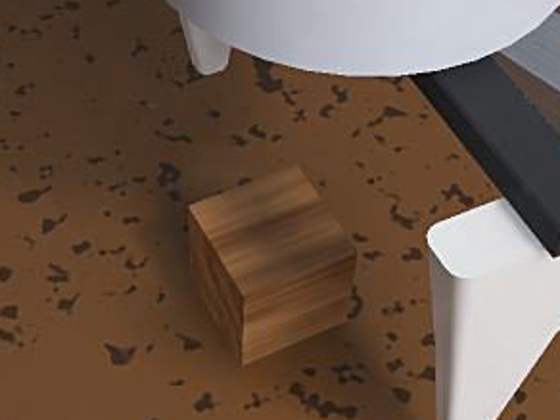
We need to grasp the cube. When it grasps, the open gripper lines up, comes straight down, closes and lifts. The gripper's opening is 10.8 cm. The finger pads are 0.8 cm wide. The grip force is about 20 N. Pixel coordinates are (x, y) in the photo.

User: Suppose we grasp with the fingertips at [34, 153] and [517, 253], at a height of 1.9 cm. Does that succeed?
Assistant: No.
